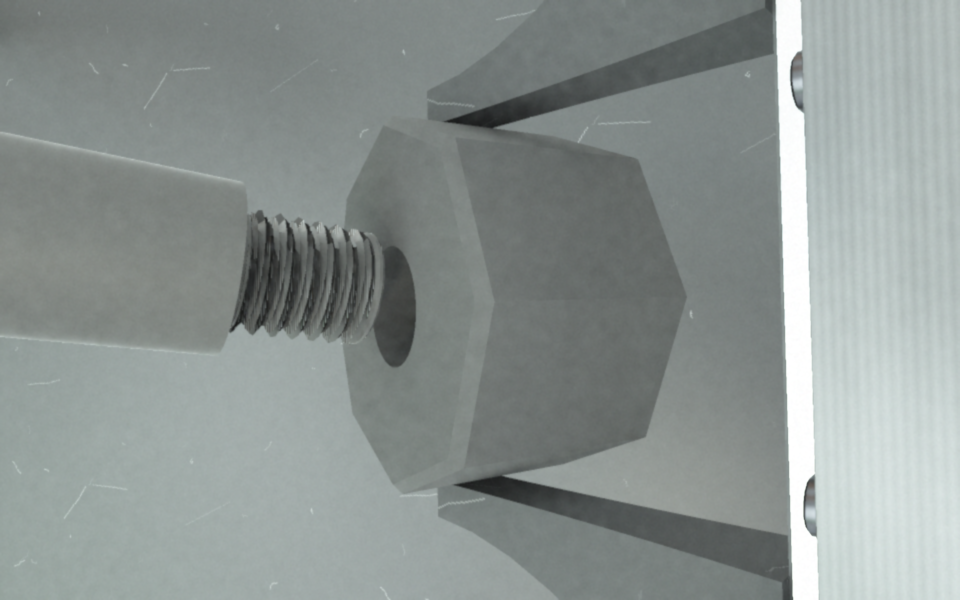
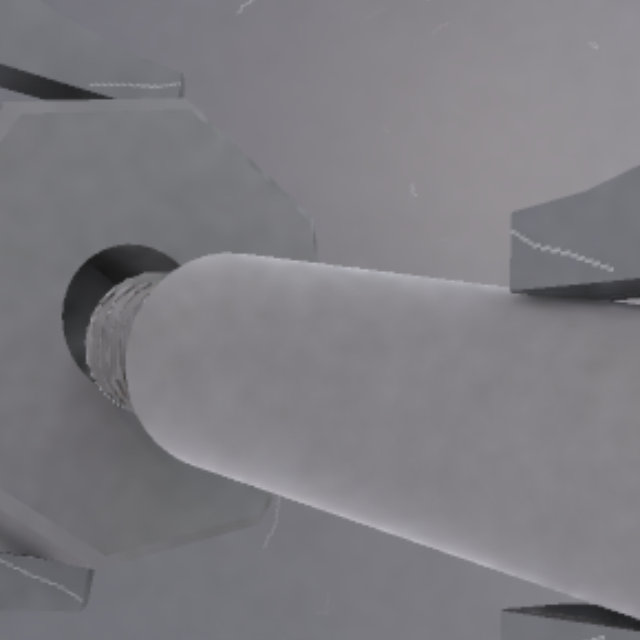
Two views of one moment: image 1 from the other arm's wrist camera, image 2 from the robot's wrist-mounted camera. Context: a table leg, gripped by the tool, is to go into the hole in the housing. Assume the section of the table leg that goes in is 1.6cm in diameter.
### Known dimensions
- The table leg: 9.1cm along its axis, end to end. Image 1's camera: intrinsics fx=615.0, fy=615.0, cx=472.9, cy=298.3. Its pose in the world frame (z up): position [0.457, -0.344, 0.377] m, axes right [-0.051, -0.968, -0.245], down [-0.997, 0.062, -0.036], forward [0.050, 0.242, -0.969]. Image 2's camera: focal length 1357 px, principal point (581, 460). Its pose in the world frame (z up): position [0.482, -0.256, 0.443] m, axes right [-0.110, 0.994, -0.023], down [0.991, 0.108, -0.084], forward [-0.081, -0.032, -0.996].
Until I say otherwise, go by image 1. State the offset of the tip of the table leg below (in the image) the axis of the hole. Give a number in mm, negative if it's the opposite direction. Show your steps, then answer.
Tip at (363, 288), hole at (391, 306)
Gap along the axis ≈ 3.9 mm
Pushed straight in, it lands at (390, 288)
Its miss has a component of 18.7 px toward the top of the picture
Scale that way ≈ 7.09 px/mm
Offset = 18.7 / 7.09 = 2.6 mm
Answer: -2.6
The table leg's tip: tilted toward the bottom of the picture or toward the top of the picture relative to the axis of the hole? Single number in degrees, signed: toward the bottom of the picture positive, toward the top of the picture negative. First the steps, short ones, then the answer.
Tip at (363, 288)
30 mm back along its center line: (114, 251)
If it were straight, that would be at (112, 291)
The difference has a component of 39.5 px toward the top of the picture
At about 8.75 px/mm, that's 39.5 / 8.75 = 4.5 mm
Its rear end leans asin(4.5 / 30) = 9° that way, so its tip points toward the bottom of the picture
Answer: 9
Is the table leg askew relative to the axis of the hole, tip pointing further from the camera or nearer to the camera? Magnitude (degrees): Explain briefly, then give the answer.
If it were straight, the table leg would be seen about 71° from end-on
It's seen about 70° from end-on
Its rear end leans 71 - 70 = 1° nearer to the camera, so its tip points further from the camera
Answer: Further, 1°
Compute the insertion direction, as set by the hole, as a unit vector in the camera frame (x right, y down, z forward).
[0.88, -0.02, 0.48]
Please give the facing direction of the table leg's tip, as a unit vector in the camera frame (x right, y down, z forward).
[0.85, 0.13, 0.50]
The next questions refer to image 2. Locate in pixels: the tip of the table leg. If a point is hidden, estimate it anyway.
(153, 344)
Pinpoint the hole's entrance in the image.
(137, 321)
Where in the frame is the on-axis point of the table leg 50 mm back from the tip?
(415, 405)
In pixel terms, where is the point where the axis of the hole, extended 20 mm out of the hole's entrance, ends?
(233, 312)
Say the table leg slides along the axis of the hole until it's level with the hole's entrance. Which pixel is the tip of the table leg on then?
(136, 346)
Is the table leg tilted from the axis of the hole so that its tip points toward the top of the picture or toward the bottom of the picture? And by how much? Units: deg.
Up, 7°
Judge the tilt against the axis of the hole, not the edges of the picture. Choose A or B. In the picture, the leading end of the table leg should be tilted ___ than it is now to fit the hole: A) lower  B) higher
A
